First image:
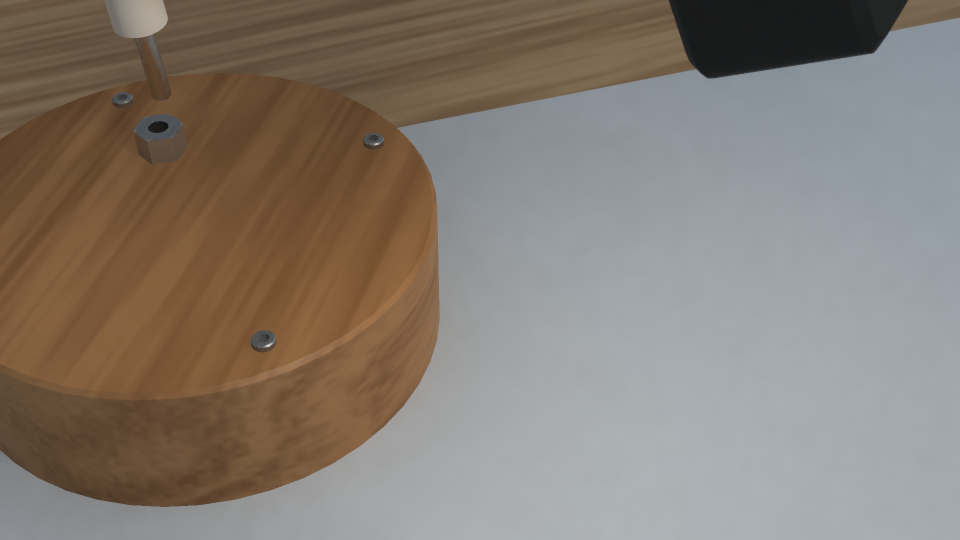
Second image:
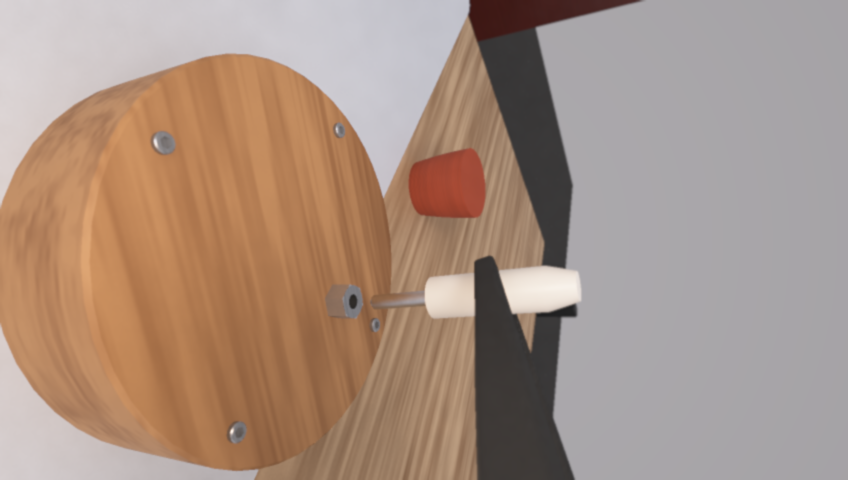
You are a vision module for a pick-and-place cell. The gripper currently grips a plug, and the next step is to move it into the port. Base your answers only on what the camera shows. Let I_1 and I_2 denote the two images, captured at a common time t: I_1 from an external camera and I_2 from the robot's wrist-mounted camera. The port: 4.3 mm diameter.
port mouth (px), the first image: [158, 127]
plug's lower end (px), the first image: [162, 97]
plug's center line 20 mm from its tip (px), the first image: [137, 13]
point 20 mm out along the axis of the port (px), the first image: [141, 45]
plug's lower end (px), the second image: [373, 302]
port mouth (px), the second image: [353, 301]
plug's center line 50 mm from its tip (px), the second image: [560, 287]
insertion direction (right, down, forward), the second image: [-0.89, 0.05, 0.44]
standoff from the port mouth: 8.8 mm
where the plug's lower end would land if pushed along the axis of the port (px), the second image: [346, 302]
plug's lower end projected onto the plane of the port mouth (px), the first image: [169, 132]

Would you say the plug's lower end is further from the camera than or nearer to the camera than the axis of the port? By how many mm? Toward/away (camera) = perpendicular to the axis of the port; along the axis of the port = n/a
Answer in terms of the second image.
nearer, 3.1 mm

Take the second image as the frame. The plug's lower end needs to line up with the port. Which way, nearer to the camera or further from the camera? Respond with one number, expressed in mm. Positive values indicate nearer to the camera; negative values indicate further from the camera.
-3.1

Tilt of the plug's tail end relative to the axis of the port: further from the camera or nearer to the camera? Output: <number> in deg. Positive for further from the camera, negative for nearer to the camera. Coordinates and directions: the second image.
1

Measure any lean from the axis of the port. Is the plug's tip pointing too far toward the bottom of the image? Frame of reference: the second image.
Yes

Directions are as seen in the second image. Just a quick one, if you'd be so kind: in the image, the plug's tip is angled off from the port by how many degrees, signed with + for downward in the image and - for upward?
+4°
